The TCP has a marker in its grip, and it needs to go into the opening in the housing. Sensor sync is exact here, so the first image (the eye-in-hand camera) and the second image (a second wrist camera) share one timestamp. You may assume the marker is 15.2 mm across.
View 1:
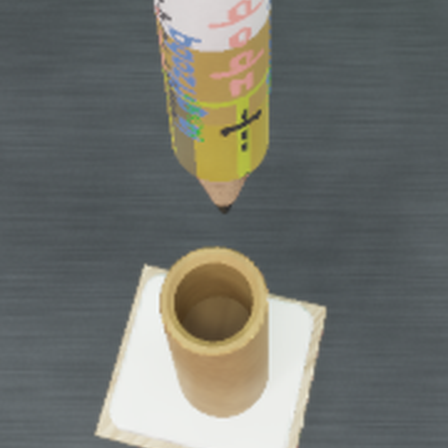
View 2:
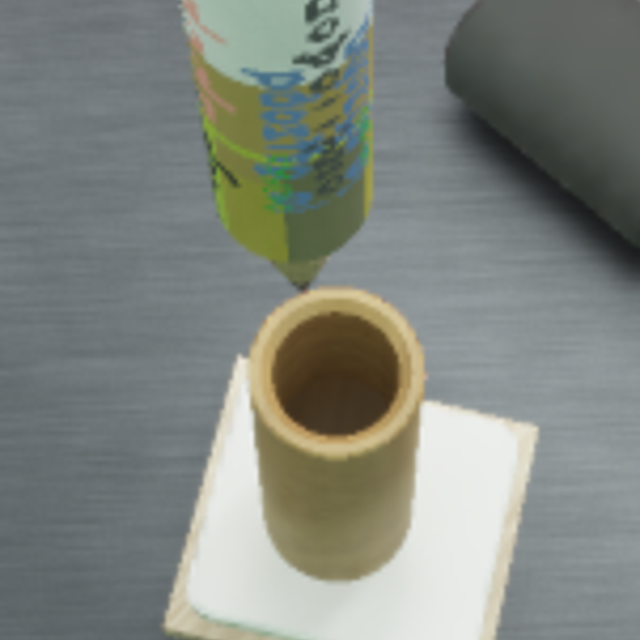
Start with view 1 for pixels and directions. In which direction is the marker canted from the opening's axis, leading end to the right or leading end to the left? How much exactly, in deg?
0.9 degrees left

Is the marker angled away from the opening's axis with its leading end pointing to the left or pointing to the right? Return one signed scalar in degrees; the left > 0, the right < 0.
0.9
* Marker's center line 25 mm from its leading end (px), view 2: (294,201)
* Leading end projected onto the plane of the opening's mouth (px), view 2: (307,405)
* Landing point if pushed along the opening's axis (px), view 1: (231,277)
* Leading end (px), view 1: (224,209)
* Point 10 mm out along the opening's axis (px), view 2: (335,341)
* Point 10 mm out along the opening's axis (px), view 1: (211,284)
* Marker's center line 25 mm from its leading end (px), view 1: (221,148)
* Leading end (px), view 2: (301,284)

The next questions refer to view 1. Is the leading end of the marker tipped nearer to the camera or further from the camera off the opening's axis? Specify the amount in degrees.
2.9 degrees nearer

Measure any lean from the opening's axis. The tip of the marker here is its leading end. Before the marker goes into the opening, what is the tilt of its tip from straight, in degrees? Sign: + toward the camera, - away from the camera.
+2.9°
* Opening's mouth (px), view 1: (213,299)
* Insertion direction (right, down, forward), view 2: [0.01, 0.48, 0.88]

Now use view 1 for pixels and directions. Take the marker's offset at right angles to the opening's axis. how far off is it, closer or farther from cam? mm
farther, 4.0 mm

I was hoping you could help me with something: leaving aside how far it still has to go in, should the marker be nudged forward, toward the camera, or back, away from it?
forward
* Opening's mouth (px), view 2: (336,370)
